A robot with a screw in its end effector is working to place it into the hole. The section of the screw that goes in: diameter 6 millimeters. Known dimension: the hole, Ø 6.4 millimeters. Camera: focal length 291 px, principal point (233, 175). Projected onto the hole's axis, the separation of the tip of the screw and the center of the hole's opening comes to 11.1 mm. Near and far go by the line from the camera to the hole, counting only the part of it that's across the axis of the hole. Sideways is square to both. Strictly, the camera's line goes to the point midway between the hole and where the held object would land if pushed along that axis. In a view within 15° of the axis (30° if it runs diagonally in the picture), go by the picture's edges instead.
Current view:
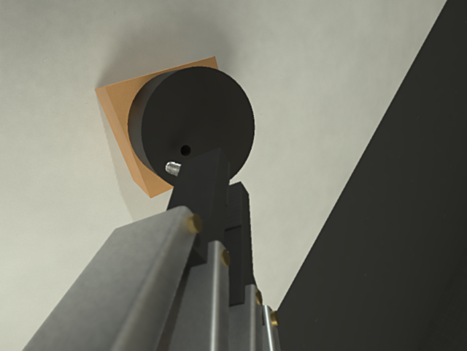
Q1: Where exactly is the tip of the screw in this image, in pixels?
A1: (170, 167)
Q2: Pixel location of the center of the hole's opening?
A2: (185, 150)
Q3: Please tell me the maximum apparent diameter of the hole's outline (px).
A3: 11 px
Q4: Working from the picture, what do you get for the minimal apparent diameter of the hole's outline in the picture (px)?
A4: 10 px
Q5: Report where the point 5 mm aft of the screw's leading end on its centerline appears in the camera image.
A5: (175, 169)
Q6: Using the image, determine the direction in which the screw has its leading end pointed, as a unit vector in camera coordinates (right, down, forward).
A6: [-0.66, -0.20, 0.73]
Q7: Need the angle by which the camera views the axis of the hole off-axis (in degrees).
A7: 24°
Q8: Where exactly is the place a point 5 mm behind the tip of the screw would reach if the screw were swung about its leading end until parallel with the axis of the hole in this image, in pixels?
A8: (173, 169)
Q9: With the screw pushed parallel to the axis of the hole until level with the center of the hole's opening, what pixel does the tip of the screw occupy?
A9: (163, 163)
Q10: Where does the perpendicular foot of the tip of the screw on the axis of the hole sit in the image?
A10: (193, 153)
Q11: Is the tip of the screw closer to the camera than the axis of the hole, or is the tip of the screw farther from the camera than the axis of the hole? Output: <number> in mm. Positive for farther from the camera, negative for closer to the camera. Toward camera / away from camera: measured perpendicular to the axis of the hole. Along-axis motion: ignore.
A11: -8
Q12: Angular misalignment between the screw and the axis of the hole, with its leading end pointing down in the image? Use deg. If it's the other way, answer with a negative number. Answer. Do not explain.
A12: 5
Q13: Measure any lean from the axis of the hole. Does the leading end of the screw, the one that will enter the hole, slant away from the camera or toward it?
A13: toward
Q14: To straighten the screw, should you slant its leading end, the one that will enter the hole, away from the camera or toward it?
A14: away
